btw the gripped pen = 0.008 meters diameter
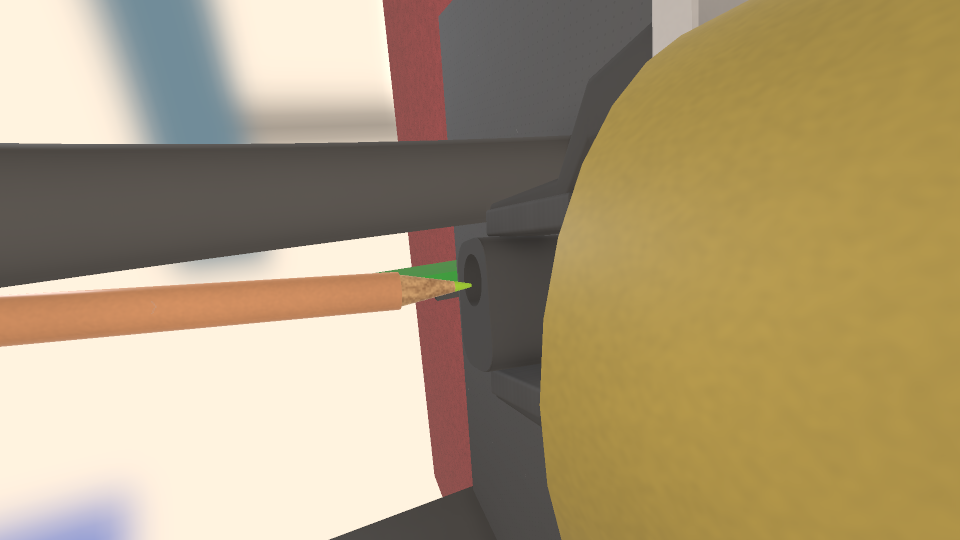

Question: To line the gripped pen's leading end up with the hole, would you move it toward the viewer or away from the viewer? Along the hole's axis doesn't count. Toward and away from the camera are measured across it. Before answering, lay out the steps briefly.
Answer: Leading end at (470, 285), hole at (472, 280)
Gap along the axis ≈ 2.0 mm
Pushed straight in, it lands at (479, 284)
Its miss has a component of 6.8 px toward the viewer
Scale that way ≈ 1.45 px/mm
Offset = 6.8 / 1.45 = 4.7 mm
So: Away
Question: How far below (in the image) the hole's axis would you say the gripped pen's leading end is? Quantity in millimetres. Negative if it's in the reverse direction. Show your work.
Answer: Leading end at (470, 285), hole at (472, 280)
Gap along the axis ≈ 2.0 mm
Pushed straight in, it lands at (479, 284)
Its miss has a component of 4.8 px toward the bottom of the picture
Scale that way ≈ 4.29 px/mm
Offset = 4.8 / 4.29 = 1.1 mm
So: 1.1
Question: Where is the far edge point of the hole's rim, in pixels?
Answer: (464, 281)
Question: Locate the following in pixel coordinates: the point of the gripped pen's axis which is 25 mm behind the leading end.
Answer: (354, 294)
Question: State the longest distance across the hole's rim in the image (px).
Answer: 52 px
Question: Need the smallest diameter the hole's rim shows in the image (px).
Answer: 17 px
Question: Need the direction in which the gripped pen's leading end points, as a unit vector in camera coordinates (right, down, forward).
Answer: [0.93, -0.06, 0.35]
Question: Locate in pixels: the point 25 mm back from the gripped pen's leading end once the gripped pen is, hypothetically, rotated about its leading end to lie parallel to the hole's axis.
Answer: (354, 294)
